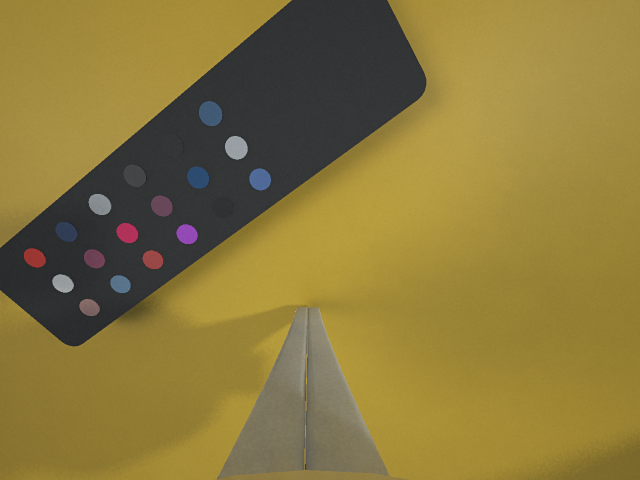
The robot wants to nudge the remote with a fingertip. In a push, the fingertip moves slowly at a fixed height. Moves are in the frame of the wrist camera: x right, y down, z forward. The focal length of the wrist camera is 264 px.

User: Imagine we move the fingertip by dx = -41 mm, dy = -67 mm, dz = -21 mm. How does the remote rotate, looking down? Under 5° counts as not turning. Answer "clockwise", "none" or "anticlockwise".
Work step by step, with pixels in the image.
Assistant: The push goes from [307, 310] to [188, 137].
In the image, it goes mostly up.
The center of mass is at [199, 183]. Projected to the push's height, it's at [203, 182].
The push's line passes right of the center of mass.
Pushing up, right of the center of mass, turns it counterclockwise.
Answer: anticlockwise
